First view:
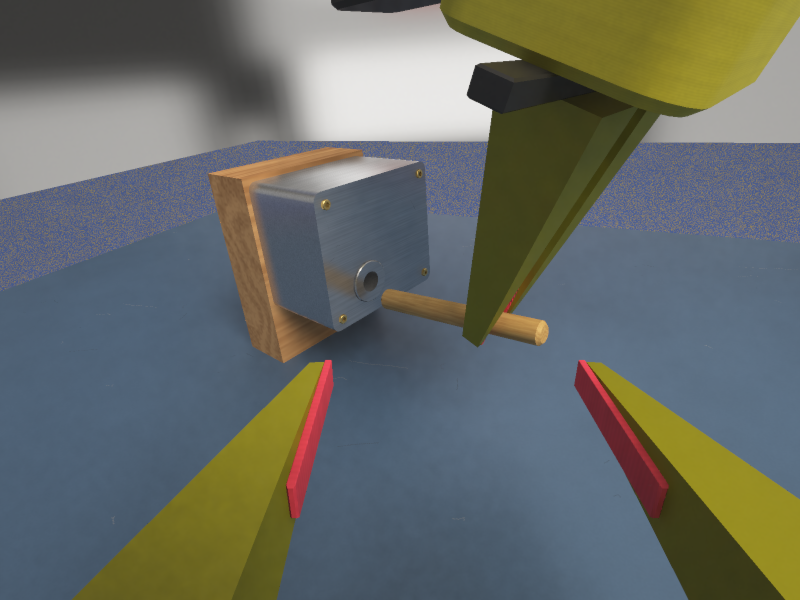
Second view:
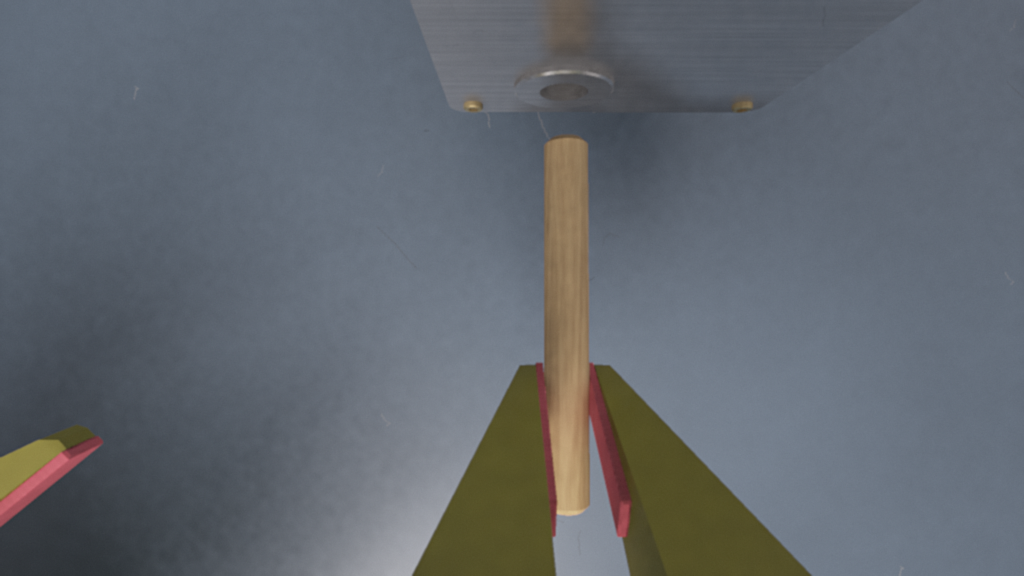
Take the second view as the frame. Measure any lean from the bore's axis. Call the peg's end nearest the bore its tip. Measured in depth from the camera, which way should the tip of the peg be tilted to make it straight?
Toward the camera
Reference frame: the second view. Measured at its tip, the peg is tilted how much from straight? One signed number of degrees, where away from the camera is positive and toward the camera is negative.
+5°
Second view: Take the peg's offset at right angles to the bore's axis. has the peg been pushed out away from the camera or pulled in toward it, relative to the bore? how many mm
pushed out away from the camera, 7.5 mm
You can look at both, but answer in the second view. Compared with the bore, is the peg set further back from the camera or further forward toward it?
Further back
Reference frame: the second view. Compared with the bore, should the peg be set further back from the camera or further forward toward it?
Further forward
